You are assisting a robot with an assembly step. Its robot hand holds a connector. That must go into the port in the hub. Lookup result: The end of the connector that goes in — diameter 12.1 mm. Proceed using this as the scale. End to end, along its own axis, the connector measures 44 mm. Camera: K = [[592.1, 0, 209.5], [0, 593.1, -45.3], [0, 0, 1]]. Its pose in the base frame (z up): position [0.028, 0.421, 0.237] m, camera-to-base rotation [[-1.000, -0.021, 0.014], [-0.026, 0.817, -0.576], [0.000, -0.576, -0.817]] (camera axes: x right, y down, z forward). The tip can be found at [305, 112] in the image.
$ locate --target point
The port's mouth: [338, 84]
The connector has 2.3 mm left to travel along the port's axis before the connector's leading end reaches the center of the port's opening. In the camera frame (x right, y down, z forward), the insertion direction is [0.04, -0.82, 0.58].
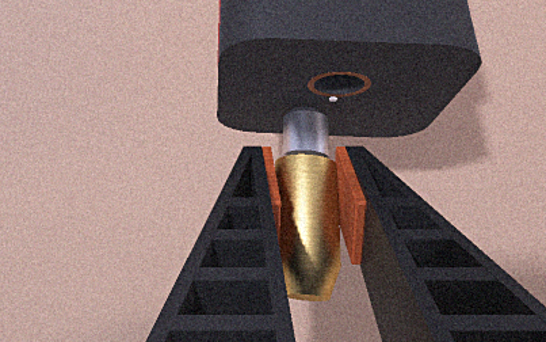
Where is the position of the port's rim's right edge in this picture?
[364, 83]
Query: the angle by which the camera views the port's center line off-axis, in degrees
67°
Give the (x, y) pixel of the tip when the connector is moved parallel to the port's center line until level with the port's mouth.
[305, 104]
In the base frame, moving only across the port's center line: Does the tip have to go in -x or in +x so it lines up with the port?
-x
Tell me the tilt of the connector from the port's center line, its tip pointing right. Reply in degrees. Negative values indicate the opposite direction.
2
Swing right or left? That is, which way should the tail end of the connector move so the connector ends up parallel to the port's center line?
right
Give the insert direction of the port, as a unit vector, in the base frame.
[-0.02, -1.00, 0.00]
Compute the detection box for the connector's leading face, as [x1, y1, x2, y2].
[289, 106, 321, 118]
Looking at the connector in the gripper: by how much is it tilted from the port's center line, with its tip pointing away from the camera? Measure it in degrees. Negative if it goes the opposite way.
2
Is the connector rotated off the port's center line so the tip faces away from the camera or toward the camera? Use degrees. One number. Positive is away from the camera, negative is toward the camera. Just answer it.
2
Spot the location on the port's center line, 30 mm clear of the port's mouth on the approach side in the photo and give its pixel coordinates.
[350, 209]
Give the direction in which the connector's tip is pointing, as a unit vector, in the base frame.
[-0.06, -1.00, -0.02]
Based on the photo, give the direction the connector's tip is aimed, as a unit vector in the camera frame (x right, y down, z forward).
[0.09, -0.80, 0.59]
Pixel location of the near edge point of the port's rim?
[338, 74]
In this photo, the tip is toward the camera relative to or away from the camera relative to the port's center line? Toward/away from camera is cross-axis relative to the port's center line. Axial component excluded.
away
